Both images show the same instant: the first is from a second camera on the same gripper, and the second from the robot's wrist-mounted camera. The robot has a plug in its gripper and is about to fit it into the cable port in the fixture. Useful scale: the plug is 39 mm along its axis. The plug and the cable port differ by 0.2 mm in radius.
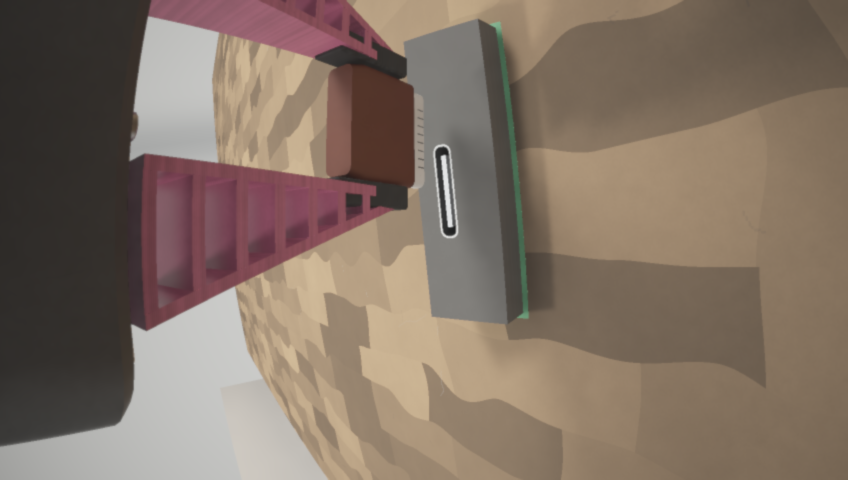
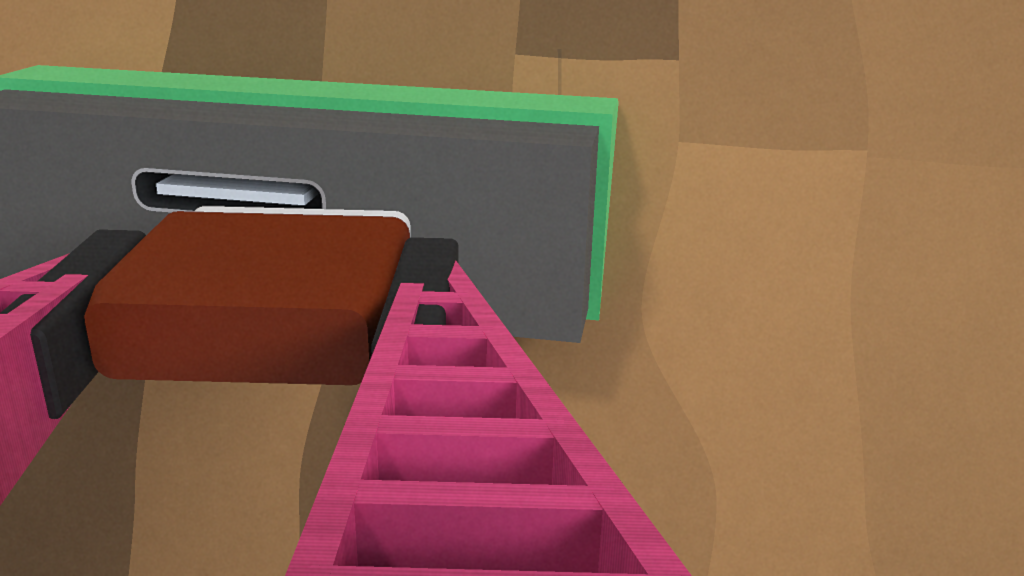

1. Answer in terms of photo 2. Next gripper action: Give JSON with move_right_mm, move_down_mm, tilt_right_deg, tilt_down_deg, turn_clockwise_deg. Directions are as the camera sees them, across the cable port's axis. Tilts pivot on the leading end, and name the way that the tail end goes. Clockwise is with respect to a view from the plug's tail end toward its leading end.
{"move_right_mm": -19.4, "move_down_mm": 0.2, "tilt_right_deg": -9, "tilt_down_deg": -2, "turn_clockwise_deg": 0}

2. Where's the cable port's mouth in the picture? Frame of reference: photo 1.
(445, 191)

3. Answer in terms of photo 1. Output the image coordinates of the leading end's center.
(417, 141)

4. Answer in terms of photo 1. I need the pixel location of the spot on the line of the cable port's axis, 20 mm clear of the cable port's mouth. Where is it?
(414, 195)

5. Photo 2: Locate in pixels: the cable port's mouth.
(227, 195)

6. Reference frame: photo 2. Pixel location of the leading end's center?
(301, 226)

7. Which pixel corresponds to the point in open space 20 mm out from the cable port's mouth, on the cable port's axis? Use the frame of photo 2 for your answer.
(170, 233)

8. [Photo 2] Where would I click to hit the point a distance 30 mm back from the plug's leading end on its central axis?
(249, 311)

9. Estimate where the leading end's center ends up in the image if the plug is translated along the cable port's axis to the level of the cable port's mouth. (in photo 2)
(332, 199)

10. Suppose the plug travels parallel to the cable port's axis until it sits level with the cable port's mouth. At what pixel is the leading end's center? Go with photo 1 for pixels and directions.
(439, 141)
